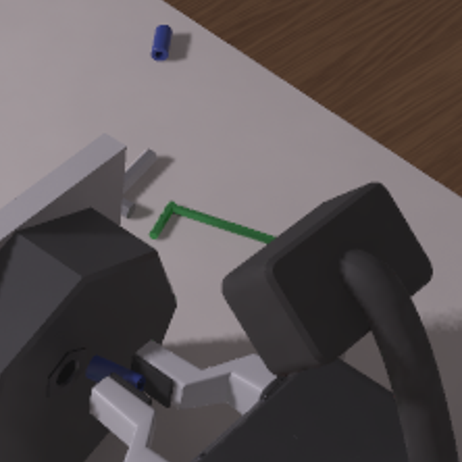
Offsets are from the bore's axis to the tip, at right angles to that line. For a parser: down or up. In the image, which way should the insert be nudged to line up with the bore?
down
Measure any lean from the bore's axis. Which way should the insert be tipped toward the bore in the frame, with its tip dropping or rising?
rising
